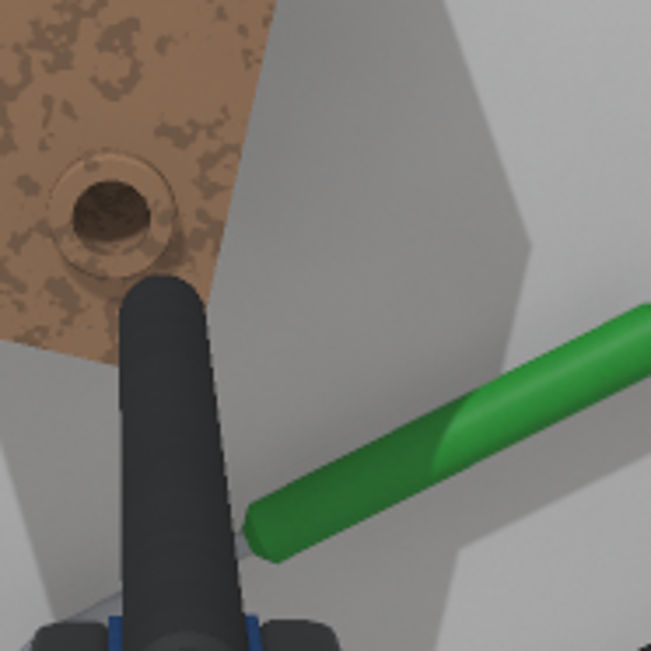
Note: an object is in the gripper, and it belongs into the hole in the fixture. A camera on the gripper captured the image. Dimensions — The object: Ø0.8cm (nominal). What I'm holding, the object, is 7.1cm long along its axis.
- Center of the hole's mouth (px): (111, 218)
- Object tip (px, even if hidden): (162, 315)
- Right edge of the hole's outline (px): (150, 221)
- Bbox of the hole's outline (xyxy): [72, 180, 150, 257]
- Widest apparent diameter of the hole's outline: 79 px
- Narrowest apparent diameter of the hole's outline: 76 px
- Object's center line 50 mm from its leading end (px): (178, 553)
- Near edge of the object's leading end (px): (163, 279)
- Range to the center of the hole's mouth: 24.0 cm
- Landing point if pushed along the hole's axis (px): (163, 216)
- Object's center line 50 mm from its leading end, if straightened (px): (159, 604)

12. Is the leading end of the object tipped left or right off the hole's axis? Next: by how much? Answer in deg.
Left, 1°

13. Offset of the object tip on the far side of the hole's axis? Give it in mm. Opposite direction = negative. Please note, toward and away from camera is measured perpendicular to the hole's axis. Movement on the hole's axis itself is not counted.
-0.6

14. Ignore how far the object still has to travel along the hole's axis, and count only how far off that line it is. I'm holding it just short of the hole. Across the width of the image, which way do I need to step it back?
To the left.

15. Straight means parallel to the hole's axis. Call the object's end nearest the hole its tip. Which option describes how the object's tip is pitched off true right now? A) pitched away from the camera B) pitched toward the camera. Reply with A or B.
A

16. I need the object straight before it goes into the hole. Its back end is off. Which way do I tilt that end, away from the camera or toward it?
Away from the camera.
